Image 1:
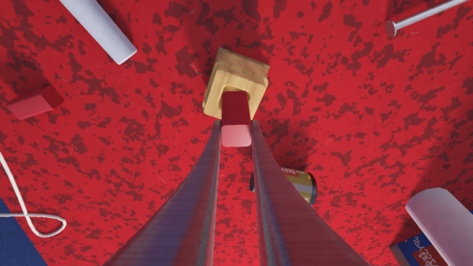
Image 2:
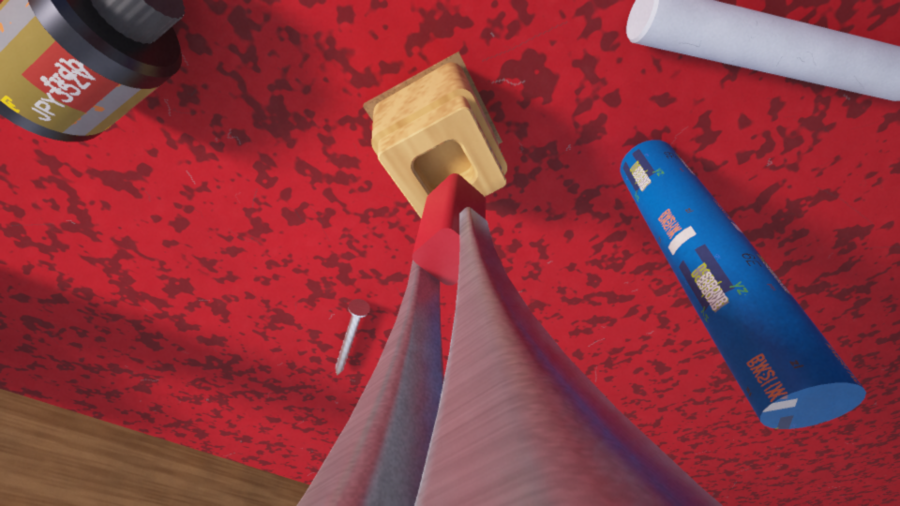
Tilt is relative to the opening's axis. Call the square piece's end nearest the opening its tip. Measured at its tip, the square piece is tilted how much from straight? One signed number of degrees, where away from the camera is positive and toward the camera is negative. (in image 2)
+5°

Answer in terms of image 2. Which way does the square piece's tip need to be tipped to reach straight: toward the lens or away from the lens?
Toward the lens, by 5°.

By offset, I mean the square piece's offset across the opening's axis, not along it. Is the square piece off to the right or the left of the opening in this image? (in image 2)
The right

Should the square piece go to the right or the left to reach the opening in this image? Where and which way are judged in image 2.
The left

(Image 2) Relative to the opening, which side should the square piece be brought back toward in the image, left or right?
Left

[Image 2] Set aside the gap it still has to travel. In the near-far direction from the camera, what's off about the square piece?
It's too far from the camera.

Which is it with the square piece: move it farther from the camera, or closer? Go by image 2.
Move it closer to the camera, 4.0 mm.

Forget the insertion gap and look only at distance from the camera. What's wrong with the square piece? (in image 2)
Too far from the camera.

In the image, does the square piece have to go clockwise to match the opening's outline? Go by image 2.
Yes.

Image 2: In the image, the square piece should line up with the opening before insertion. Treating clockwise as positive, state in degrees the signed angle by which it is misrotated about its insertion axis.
-20°

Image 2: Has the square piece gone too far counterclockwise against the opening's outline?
Yes

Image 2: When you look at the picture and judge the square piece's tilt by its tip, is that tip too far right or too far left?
The tip is too far right.

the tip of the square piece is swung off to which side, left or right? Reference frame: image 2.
right

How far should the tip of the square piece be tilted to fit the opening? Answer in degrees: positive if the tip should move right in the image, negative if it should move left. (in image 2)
-10°
